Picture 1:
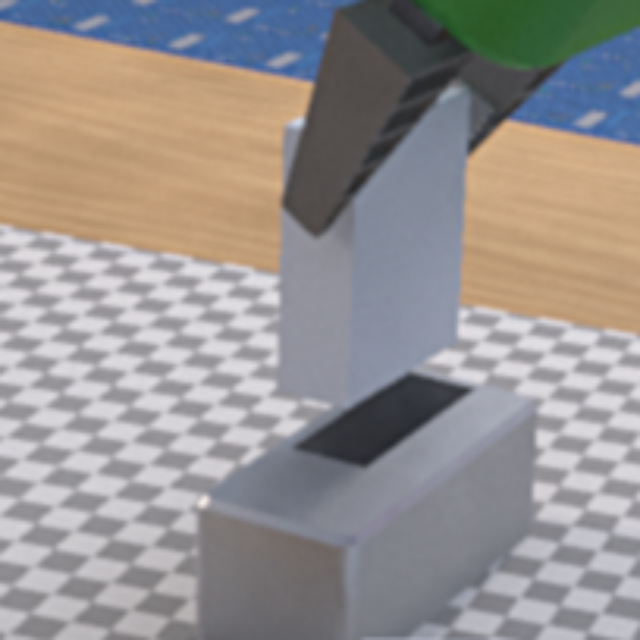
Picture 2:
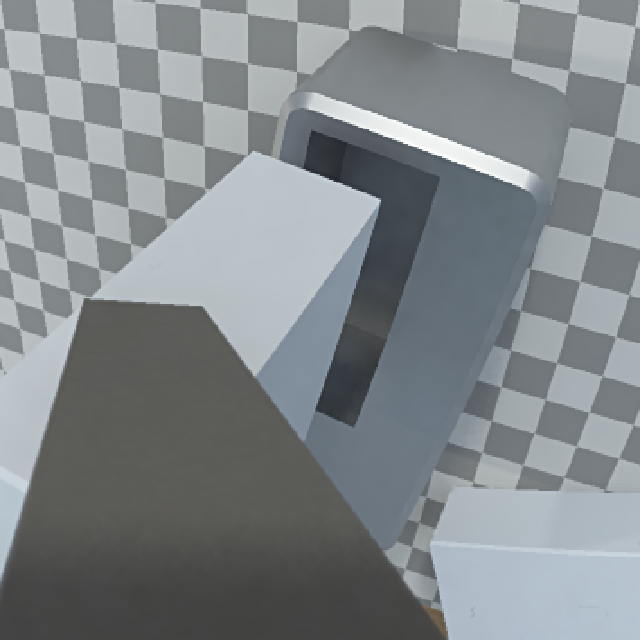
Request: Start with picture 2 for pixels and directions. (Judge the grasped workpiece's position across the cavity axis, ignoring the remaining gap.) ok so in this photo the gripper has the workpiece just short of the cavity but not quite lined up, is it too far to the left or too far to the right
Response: too far to the left
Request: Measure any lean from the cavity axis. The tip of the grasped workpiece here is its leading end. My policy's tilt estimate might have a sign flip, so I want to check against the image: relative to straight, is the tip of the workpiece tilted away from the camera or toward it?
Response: The tip is tilted away from the camera.
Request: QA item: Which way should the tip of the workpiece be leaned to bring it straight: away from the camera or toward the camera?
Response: The tip should be leaned 2° toward the camera.
